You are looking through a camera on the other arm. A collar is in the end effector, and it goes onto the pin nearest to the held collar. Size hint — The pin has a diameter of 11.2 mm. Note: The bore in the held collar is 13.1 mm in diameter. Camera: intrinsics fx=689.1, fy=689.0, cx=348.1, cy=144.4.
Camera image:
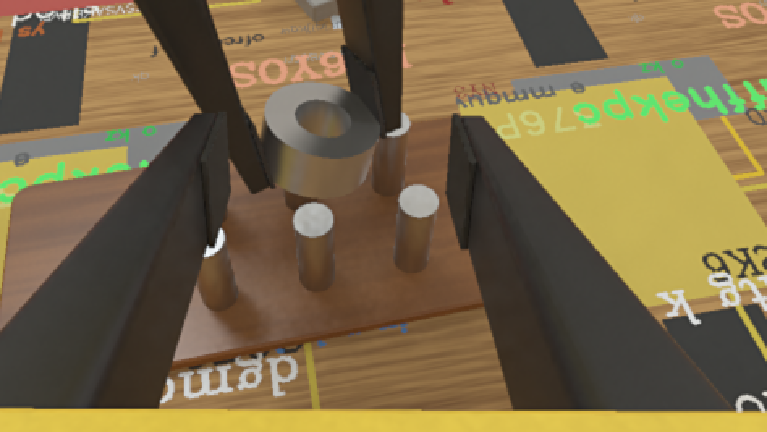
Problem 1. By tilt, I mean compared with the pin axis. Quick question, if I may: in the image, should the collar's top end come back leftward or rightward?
It should come back 13° leftward.
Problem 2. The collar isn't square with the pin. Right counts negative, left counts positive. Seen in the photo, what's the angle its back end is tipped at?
-13°
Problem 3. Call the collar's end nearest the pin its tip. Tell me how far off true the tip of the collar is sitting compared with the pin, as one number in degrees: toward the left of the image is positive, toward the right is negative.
13°
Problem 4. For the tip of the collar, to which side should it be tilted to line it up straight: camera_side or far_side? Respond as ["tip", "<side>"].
["tip", "far_side"]
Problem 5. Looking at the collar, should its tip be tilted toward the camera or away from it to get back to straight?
away
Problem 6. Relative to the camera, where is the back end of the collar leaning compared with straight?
Away from the camera
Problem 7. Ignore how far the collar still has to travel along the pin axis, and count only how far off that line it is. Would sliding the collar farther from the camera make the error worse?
No
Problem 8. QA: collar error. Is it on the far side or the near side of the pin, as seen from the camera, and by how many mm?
Near side, 4 mm
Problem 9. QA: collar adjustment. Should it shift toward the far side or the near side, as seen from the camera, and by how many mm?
Far side, 4 mm
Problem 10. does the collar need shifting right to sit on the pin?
no
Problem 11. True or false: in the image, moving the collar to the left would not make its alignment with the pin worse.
True
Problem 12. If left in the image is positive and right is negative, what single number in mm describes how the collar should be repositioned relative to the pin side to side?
+1 mm
